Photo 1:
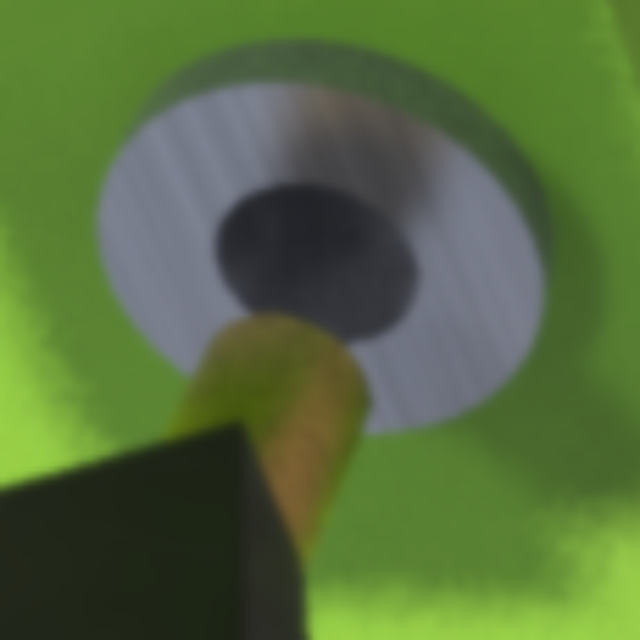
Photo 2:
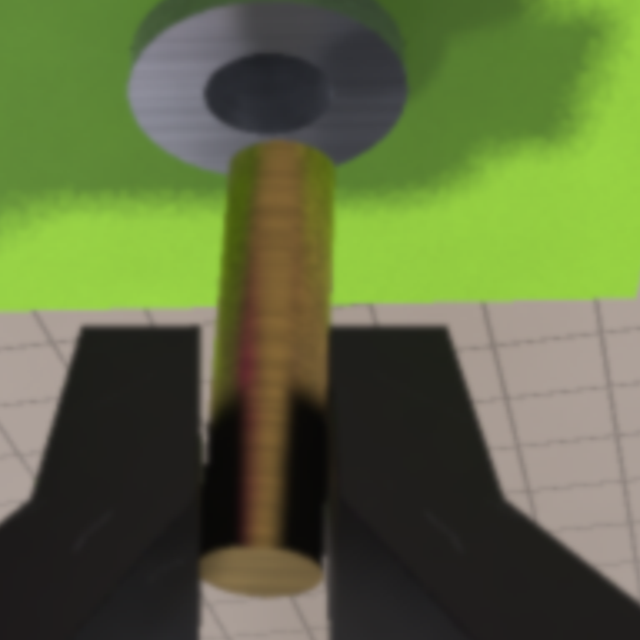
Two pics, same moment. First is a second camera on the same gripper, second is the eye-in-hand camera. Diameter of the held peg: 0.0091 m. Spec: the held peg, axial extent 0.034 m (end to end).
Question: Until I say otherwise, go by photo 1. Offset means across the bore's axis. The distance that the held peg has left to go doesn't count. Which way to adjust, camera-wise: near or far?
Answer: Near.
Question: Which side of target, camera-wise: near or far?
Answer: Far.
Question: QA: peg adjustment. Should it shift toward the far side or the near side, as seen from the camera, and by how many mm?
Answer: Near side, 1 mm
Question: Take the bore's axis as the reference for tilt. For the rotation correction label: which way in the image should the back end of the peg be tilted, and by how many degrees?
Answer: Right, 4°
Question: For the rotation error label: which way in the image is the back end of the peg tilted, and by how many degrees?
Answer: Left, 4°
